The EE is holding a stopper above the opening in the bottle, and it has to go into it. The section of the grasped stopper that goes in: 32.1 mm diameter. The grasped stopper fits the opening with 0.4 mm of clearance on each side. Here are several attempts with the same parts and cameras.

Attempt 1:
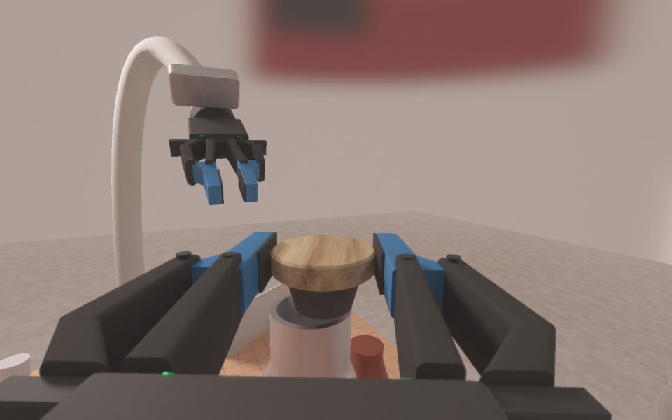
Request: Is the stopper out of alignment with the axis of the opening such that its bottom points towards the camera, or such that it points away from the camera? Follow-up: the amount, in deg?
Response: 1 deg away
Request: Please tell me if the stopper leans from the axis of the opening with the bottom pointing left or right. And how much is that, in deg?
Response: 1 deg right
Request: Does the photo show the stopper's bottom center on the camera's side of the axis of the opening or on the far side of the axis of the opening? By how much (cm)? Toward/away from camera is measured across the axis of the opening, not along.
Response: 0.95 cm to the camera's side
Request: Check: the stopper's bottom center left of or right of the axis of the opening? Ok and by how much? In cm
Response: 0.57 cm right
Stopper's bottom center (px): (323, 304)
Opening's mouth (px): (311, 307)
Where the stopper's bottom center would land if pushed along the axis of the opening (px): (323, 317)
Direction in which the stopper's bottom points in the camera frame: [-0.01, 0.98, 0.18]

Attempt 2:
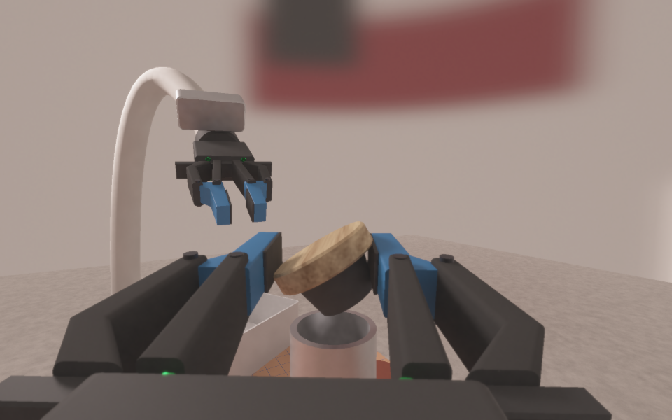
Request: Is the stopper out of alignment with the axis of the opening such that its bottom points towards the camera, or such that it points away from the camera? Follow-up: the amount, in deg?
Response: 0 deg
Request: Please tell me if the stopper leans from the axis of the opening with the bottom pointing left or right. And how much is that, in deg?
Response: 30 deg right
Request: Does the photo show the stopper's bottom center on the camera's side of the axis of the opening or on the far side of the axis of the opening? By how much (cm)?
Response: 0.33 cm to the camera's side
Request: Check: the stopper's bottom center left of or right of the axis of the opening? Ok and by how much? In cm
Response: 0.63 cm right
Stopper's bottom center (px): (347, 297)
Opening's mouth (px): (333, 326)
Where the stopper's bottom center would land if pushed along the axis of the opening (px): (347, 329)
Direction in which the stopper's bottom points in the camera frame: [0.50, 0.86, 0.05]

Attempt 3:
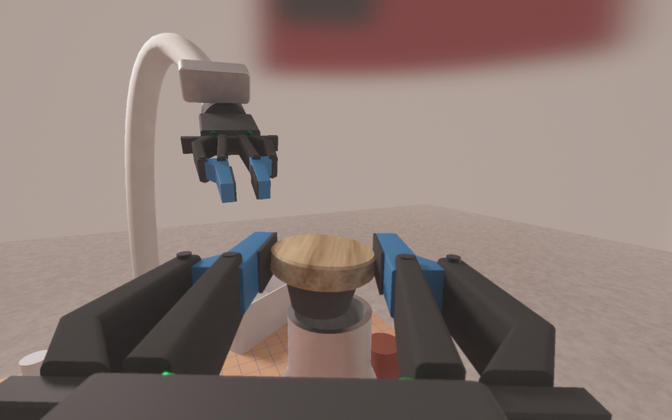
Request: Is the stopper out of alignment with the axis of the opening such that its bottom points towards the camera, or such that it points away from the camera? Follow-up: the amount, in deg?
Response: 0 deg
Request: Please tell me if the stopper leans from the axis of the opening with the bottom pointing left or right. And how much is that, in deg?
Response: 4 deg left
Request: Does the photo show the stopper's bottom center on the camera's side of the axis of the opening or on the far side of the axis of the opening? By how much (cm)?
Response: 0.35 cm to the camera's side
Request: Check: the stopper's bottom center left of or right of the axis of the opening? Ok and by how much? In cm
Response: 0.44 cm left
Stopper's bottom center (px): (320, 303)
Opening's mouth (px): (329, 309)
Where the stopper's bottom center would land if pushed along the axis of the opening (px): (320, 313)
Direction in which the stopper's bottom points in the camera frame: [-0.08, 0.98, 0.18]

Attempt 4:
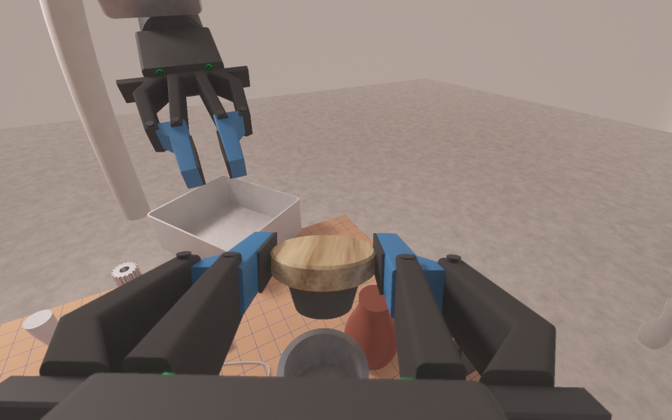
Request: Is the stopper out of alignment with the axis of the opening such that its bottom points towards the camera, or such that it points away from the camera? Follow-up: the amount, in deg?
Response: 23 deg towards
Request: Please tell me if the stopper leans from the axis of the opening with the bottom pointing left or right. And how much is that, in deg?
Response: 2 deg left
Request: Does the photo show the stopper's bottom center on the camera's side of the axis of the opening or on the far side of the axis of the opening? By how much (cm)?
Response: 1.94 cm to the far side
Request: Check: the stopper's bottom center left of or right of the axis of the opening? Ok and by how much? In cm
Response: 0.15 cm right
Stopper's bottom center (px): (323, 304)
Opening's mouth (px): (322, 368)
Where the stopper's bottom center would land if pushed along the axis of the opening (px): (324, 327)
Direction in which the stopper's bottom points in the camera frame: [-0.01, 0.98, 0.18]

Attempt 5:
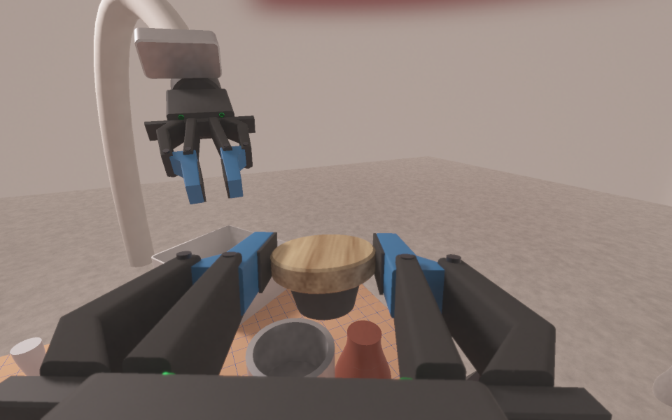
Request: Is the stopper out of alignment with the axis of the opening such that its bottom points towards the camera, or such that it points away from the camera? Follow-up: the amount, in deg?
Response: 8 deg towards
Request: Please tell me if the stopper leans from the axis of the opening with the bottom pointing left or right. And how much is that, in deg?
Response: 2 deg right
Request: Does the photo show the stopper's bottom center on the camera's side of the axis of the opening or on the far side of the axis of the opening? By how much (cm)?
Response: 0.63 cm to the far side
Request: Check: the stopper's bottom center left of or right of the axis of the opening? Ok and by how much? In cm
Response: 1.63 cm right
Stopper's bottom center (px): (326, 304)
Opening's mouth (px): (291, 347)
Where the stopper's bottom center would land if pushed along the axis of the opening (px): (326, 334)
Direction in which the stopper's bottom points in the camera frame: [0.05, 0.98, 0.21]

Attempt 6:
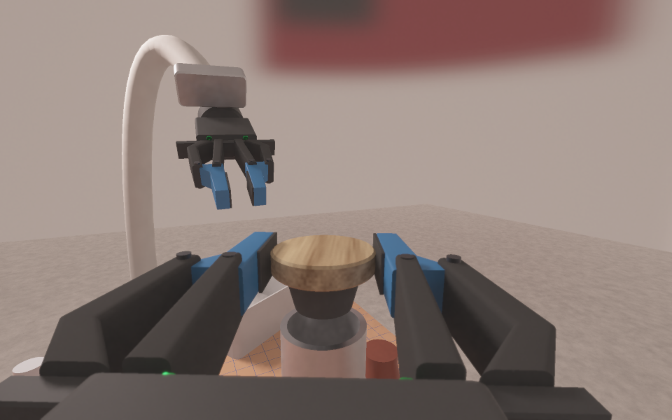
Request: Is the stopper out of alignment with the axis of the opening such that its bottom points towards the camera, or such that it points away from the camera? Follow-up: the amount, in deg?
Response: 0 deg
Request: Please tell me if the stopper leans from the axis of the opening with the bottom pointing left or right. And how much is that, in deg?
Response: 0 deg
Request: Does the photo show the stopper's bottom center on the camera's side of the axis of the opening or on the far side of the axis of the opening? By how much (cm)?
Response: 0.00 cm
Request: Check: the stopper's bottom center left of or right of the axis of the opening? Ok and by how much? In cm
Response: 0.00 cm
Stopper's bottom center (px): (323, 304)
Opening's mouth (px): (323, 322)
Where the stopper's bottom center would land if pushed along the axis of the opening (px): (323, 322)
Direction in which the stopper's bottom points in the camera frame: [-0.01, 0.98, 0.18]

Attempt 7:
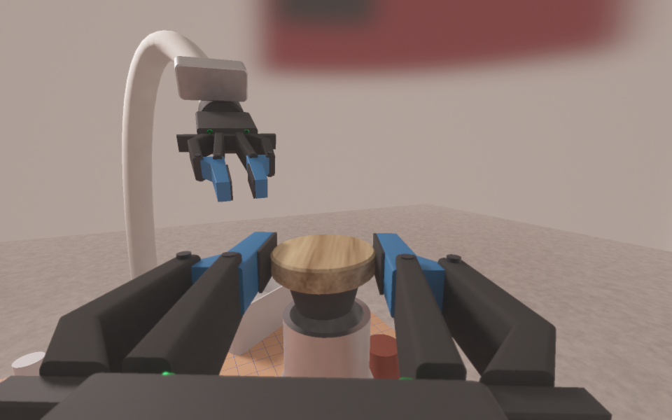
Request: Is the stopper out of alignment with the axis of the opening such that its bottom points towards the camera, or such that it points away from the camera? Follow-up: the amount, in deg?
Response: 2 deg away
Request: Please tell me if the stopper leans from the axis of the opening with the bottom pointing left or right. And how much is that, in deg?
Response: 1 deg right
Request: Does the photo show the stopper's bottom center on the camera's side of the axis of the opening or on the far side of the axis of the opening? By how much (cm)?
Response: 0.18 cm to the far side
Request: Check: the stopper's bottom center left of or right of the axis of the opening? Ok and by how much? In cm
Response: 0.10 cm left
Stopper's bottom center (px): (324, 304)
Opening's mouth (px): (326, 311)
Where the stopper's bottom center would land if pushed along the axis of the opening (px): (324, 309)
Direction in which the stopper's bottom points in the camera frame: [0.01, 0.98, 0.21]
